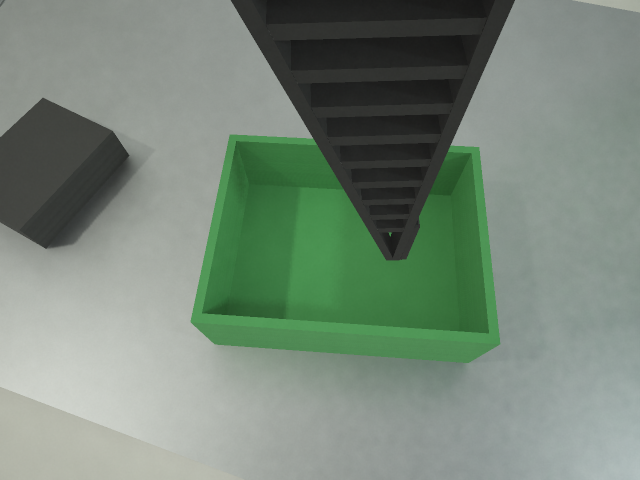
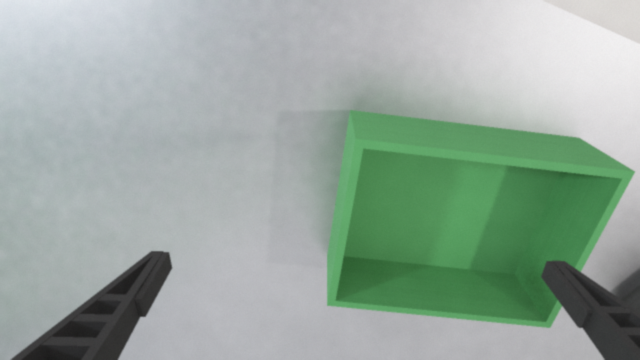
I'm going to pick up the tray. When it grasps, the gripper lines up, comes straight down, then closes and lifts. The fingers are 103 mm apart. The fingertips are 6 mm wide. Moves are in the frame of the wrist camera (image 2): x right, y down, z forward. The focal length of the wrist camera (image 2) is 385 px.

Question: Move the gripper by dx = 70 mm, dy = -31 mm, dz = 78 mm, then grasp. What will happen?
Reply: A finger hits the tray on the way in.

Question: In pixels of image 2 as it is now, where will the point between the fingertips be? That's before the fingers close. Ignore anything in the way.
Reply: [485, 163]

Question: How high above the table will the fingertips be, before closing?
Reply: 27 mm

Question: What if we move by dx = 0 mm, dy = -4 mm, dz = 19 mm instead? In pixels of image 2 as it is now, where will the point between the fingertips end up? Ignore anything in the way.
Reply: [351, 237]

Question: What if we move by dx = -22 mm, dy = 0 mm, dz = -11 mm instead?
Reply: [273, 273]

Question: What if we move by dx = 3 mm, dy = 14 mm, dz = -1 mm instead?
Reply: [367, 315]

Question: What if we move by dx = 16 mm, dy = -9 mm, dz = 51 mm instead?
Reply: [384, 214]

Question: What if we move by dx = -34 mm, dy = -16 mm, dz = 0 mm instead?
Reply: [232, 204]

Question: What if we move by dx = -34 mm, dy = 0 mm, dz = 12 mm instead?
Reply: [242, 255]

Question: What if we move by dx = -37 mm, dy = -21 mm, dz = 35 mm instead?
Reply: [248, 186]

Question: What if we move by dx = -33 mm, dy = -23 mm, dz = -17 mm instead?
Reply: [223, 179]
